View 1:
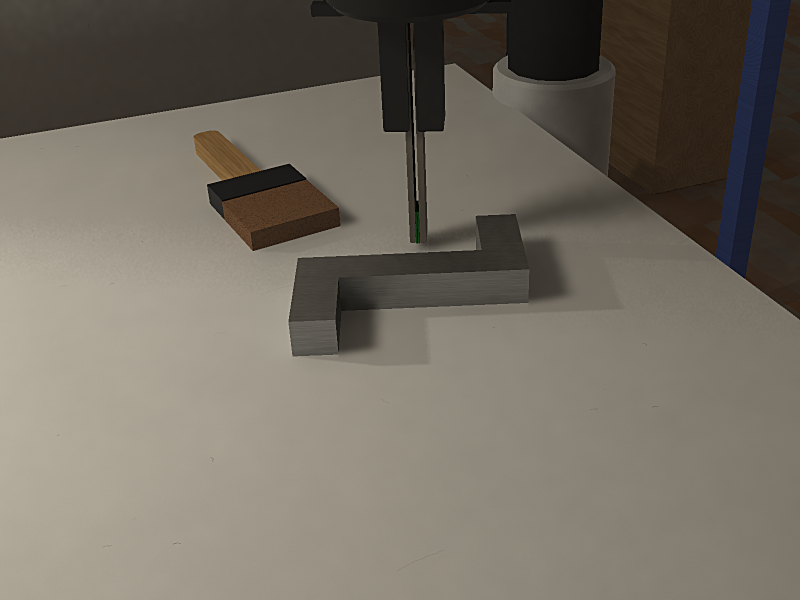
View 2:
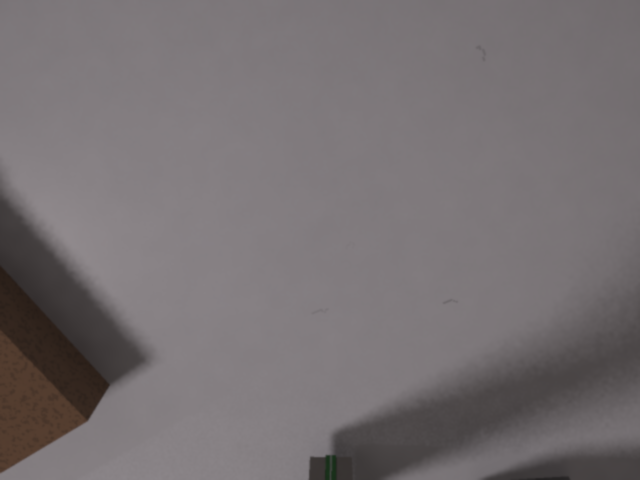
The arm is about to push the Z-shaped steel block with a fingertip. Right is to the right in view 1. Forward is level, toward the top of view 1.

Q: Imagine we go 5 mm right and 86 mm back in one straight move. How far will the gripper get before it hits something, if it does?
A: About 38 mm
